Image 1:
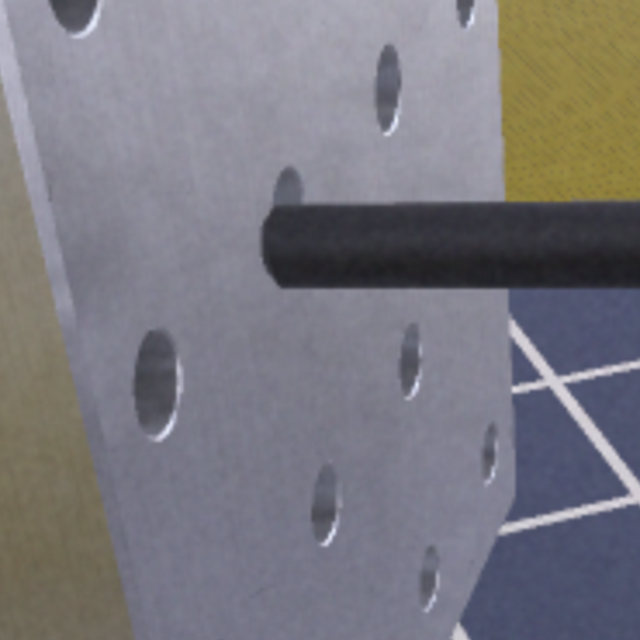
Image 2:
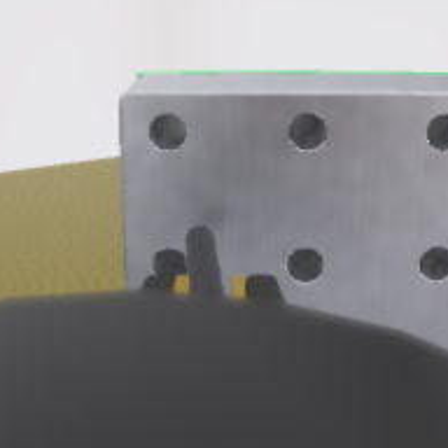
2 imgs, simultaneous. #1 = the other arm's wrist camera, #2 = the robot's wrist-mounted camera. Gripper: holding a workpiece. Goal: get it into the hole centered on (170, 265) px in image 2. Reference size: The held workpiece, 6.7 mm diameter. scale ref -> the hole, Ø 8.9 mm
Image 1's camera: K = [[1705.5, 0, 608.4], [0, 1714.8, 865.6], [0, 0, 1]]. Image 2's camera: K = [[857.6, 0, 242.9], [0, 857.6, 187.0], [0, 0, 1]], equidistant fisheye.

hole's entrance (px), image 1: (158, 384)
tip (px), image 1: (270, 247)
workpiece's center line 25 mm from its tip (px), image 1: (563, 245)
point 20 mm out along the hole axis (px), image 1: (382, 410)
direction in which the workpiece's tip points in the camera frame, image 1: [-0.99, -0.05, 0.15]
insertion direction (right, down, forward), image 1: [-0.98, -0.15, 0.14]
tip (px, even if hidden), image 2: (199, 239)
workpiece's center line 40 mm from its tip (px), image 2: (204, 286)
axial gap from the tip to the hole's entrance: 8.7 mm
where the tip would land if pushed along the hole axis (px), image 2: (201, 228)
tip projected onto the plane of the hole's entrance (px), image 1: (173, 236)
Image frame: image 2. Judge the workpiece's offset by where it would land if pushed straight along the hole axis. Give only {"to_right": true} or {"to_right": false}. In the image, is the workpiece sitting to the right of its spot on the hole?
{"to_right": true}
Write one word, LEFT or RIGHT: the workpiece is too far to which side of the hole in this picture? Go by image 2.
RIGHT
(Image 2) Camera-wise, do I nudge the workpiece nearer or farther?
farther
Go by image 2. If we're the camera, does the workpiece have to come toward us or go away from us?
away from us
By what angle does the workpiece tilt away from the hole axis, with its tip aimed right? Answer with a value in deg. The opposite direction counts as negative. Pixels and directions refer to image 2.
-3
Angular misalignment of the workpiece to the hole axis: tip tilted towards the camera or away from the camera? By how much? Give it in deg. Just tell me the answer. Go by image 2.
away, 5°
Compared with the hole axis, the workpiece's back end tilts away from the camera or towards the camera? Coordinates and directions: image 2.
towards
